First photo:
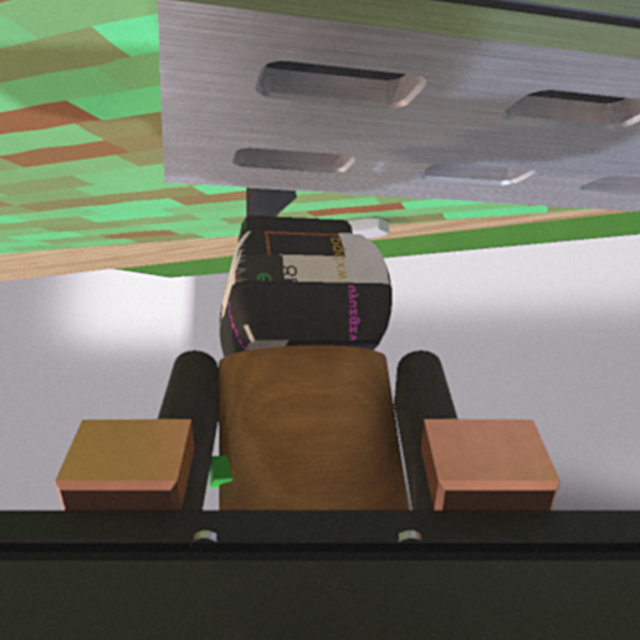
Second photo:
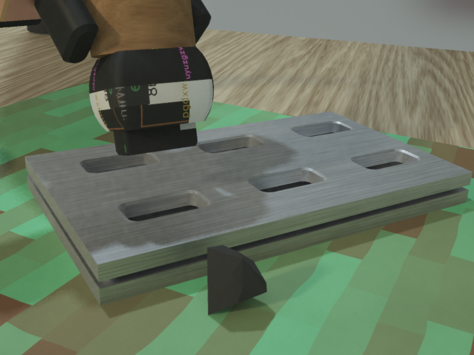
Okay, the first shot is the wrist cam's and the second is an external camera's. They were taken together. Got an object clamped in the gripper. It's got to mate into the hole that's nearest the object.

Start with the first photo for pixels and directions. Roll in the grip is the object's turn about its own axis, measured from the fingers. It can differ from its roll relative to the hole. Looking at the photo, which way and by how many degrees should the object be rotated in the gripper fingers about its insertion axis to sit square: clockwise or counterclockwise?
counterclockwise, 13°

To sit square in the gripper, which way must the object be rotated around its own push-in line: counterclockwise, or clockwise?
It must be rotated counterclockwise, by 13 degrees.

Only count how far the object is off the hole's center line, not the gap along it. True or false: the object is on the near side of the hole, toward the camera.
True

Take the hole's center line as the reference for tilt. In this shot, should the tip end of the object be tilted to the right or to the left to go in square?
It should be tilted to the right.

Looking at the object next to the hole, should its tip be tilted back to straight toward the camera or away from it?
Its tip should be tilted back toward the camera.

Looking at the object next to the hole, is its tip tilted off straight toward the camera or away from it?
Its tip is tilted off away from the camera.
